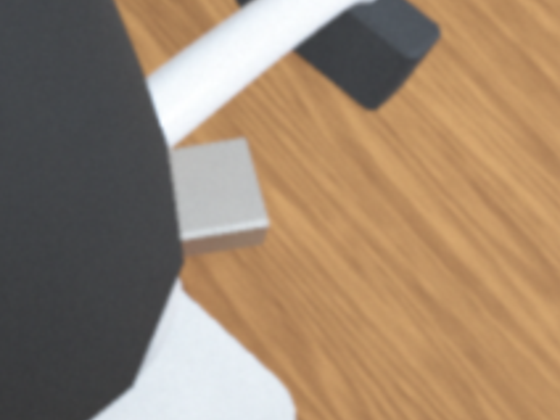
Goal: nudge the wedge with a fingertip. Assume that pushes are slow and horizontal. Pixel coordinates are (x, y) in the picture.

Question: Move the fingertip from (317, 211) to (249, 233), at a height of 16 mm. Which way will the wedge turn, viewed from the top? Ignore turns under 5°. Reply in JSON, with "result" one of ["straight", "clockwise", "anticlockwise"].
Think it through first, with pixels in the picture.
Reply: In the picture, it goes mostly left.
The center of mass is at (201, 208).
The push's line passes below the center of mass.
Pushing left, below the center of mass, turns it clockwise.
Answer: {"result": "clockwise"}
